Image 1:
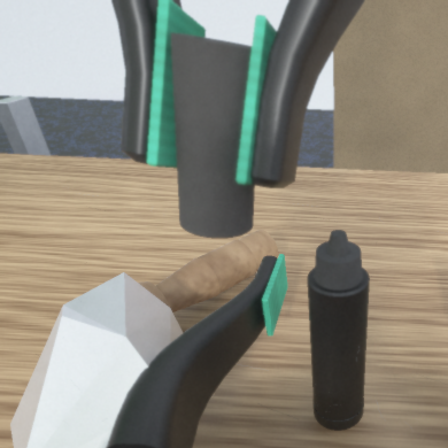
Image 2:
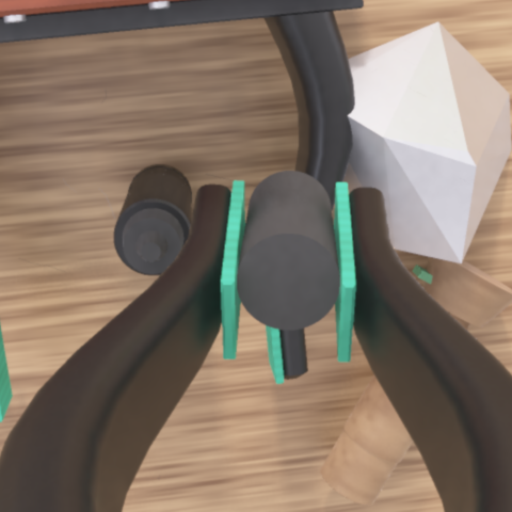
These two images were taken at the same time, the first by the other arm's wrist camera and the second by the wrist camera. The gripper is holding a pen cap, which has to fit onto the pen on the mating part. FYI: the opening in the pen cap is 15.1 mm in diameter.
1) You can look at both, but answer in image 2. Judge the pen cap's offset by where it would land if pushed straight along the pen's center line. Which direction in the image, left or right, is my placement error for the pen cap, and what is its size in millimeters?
Right, 29.5 mm
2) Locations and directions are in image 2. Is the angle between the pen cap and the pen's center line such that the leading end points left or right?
right
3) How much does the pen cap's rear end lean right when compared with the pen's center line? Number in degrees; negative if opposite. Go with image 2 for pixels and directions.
-7
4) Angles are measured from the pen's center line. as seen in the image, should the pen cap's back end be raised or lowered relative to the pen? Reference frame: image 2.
it should be raised.
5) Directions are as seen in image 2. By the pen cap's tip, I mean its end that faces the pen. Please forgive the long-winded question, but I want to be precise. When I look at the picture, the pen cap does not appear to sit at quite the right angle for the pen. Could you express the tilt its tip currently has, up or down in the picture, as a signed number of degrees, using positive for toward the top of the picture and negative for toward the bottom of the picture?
+7°
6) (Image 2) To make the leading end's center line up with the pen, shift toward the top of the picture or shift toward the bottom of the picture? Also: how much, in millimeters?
down, 9.4 mm
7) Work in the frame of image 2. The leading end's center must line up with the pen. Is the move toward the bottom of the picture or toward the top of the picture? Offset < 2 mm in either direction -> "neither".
down
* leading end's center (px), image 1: (217, 224)
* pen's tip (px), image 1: (338, 233)
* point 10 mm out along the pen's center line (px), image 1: (338, 199)
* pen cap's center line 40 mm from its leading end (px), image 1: (217, 47)
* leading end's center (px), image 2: (289, 210)
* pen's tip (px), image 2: (150, 252)
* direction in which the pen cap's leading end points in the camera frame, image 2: [0.02, -0.31, 0.95]
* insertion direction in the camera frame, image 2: [-0.10, -0.19, 0.98]
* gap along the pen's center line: 4.7 mm
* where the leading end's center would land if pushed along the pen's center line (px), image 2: (287, 206)
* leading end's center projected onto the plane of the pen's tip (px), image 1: (220, 240)
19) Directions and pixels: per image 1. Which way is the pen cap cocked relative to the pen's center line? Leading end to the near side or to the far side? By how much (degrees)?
near side, 4°
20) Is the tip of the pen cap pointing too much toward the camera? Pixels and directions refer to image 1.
Yes
